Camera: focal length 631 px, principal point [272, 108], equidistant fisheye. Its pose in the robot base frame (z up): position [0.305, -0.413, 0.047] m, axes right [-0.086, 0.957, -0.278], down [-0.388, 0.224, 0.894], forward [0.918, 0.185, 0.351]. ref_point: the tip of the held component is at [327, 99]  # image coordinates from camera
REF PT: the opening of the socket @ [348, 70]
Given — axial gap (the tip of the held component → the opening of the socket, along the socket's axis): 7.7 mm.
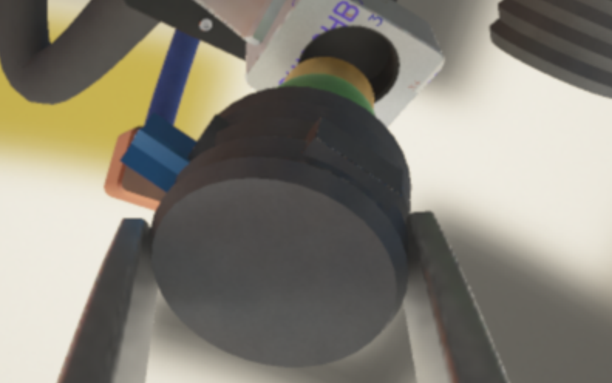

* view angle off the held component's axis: 26°
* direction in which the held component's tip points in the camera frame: [0.20, -0.43, 0.88]
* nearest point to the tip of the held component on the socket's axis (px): [352, 87]
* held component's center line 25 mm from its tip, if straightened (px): [335, 165]
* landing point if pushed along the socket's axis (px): [325, 82]

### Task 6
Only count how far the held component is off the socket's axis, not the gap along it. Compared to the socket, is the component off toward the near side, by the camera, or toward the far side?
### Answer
Toward the far side, 2.6 mm.

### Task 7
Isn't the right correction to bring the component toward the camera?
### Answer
Yes

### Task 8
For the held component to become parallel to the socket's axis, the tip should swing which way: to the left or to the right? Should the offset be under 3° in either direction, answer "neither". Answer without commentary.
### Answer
left

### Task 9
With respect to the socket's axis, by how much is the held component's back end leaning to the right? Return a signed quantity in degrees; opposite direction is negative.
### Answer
-10

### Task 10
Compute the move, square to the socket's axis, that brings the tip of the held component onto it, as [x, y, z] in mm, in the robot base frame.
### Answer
[-1.4, 4.7, -5.3]

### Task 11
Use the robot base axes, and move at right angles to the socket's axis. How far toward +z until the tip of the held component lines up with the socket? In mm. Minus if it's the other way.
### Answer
-5.3

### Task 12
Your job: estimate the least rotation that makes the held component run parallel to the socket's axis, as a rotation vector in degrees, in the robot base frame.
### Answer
[-4, 7, -15]

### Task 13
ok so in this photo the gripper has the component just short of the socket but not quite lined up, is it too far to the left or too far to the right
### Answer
too far to the left

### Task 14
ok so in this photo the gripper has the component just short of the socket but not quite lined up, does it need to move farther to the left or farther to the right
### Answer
farther to the right

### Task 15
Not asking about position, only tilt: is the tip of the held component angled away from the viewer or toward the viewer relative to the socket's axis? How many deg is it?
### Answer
14° away

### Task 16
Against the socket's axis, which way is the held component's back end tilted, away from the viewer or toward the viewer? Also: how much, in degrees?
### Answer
14° toward
